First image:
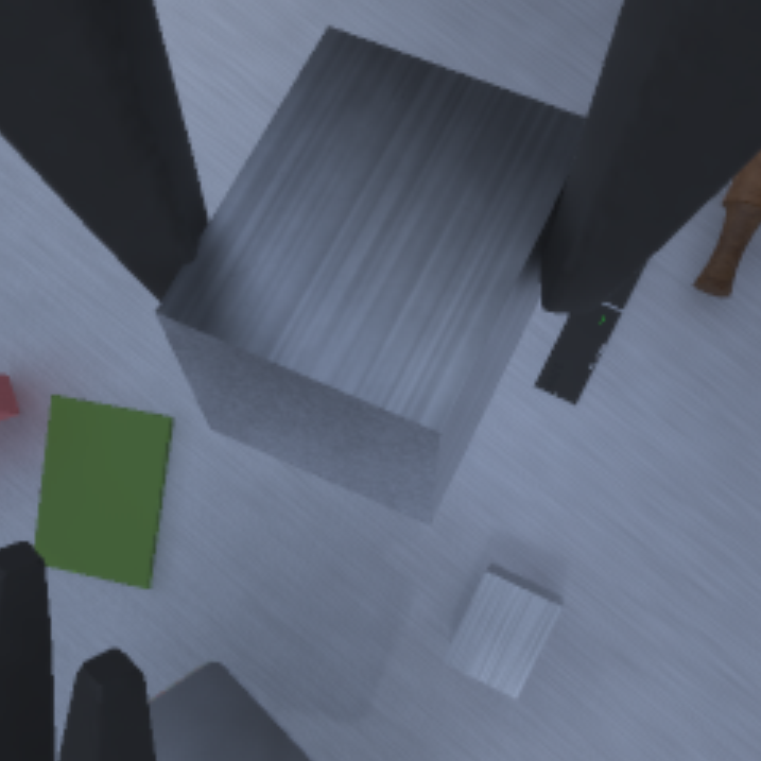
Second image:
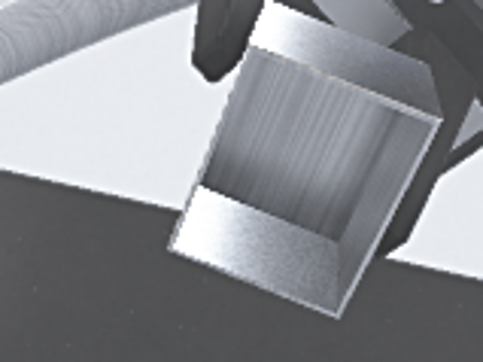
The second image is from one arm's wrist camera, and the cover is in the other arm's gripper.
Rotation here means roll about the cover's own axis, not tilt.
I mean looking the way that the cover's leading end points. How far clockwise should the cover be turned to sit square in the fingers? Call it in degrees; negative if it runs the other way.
-25.8

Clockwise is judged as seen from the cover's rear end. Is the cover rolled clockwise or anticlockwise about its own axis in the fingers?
Clockwise

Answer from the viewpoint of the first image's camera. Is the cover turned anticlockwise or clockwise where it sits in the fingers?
Clockwise
